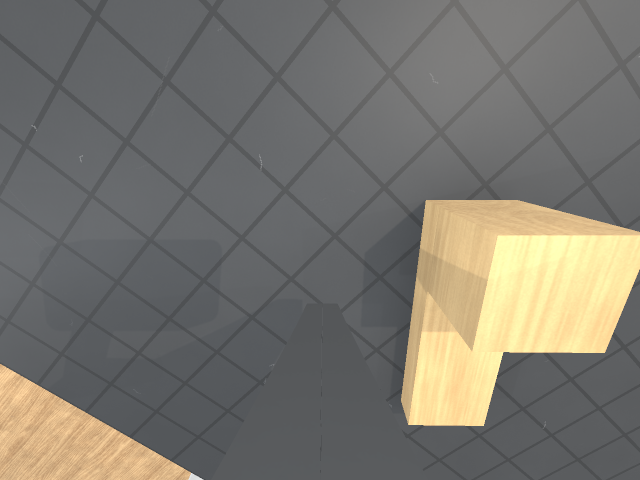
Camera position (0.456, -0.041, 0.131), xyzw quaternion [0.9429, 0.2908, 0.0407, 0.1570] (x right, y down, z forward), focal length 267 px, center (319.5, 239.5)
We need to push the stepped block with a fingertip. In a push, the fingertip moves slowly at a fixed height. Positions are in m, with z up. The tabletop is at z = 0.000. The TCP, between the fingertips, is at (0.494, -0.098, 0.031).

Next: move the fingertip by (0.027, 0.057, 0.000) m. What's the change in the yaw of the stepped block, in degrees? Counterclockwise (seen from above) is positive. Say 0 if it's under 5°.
-12

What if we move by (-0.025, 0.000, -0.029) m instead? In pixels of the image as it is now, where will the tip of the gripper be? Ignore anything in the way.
(283, 258)

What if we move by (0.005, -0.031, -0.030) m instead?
(299, 325)

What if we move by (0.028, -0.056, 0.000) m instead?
(305, 419)
